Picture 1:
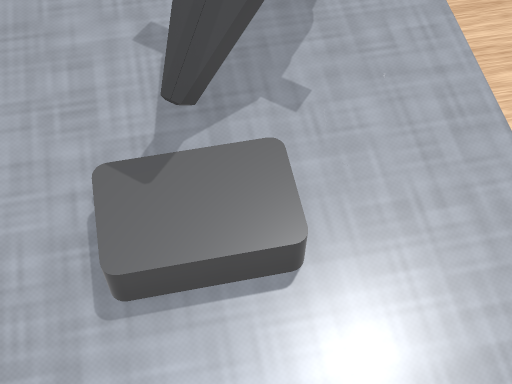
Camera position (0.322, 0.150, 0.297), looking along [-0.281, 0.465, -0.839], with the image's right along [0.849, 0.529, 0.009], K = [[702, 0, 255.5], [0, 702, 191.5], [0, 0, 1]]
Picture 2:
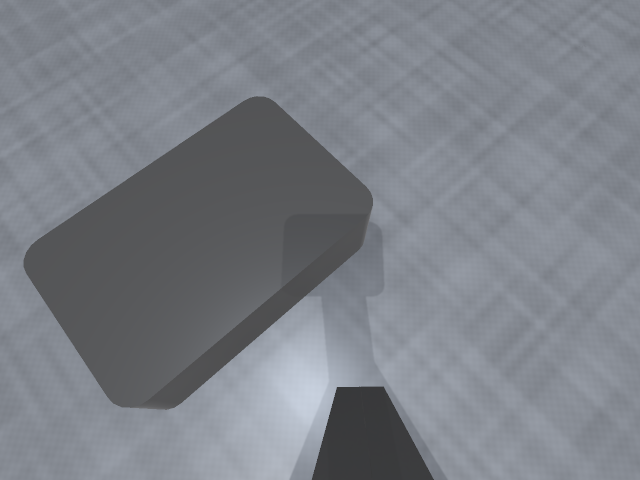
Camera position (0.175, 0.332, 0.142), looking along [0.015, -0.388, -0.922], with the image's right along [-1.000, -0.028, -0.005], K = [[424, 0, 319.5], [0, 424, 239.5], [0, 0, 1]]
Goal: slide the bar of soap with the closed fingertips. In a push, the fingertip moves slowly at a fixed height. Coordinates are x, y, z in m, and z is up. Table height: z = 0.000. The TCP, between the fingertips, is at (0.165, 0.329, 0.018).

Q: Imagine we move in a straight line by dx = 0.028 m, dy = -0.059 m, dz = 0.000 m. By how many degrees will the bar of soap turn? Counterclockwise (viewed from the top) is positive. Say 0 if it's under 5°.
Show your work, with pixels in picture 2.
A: The push goes from (358, 407) to (270, 210).
In picture 2, it goes mostly up.
The center of mass is at (213, 245). Projected to the push's height, it's at (210, 239).
The push's line passes right of the center of mass.
Pushing up, right of the center of mass, turns it counterclockwise.
Answer: 29

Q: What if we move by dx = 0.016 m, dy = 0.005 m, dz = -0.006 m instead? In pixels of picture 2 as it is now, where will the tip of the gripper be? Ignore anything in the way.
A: (300, 426)

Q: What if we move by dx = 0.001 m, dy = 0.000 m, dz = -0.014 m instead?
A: (350, 408)
